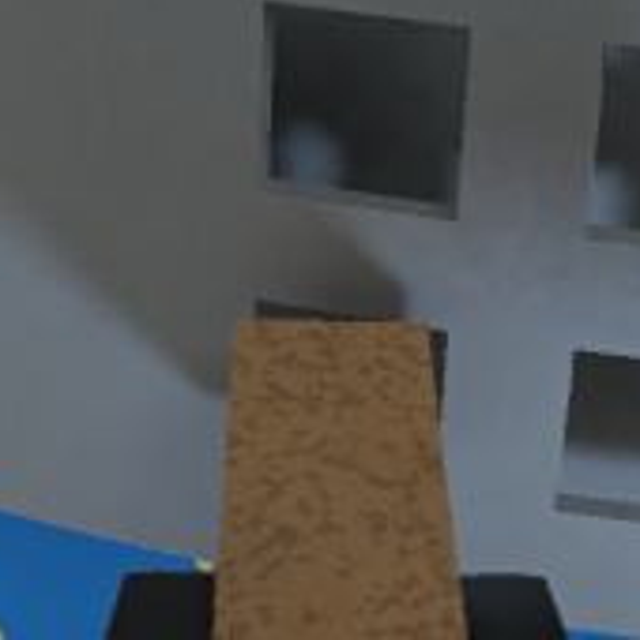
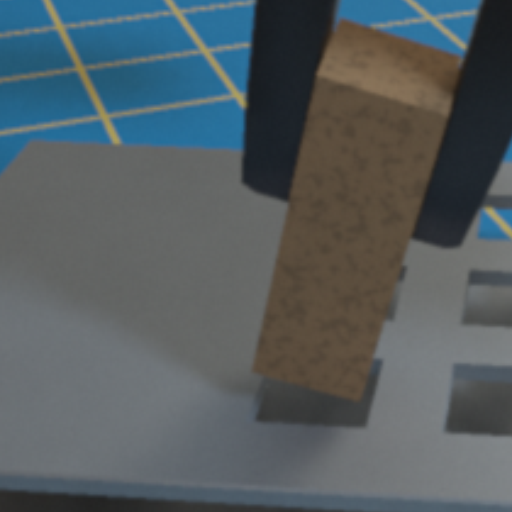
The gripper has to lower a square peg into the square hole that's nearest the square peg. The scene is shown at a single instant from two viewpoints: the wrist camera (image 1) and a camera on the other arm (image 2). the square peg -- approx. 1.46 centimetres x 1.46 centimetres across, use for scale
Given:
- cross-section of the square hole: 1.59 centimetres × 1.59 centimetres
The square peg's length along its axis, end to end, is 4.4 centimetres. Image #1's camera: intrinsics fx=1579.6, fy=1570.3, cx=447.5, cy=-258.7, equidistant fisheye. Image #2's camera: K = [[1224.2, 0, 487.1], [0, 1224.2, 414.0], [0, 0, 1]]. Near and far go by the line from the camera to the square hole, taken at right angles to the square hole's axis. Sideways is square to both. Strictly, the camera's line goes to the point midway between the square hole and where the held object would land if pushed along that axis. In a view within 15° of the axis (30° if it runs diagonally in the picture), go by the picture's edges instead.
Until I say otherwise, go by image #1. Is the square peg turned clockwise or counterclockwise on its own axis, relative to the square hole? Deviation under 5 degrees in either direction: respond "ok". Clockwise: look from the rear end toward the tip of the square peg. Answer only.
ok

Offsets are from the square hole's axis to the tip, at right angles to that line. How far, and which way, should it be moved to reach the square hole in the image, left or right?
1.3 mm right

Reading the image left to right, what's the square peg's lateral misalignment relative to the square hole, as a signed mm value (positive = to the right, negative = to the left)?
-1.3 mm

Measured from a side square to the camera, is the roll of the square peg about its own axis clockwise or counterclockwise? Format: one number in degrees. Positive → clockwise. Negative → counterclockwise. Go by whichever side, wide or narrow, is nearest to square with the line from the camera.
+2

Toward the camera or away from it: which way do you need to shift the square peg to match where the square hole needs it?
Away

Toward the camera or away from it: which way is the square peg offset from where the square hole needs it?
Toward
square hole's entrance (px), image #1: (346, 398)
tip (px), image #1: (329, 396)
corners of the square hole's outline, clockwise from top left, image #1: (254, 298), (448, 331), (435, 492), (251, 458)
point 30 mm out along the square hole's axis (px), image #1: (228, 615)
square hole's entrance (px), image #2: (317, 389)
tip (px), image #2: (316, 352)
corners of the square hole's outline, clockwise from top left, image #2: (272, 352), (383, 359), (366, 428), (245, 421)
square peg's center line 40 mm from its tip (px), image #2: (384, 94)
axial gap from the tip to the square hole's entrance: 4.3 mm
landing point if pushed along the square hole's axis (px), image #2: (318, 377)
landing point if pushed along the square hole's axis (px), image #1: (343, 371)
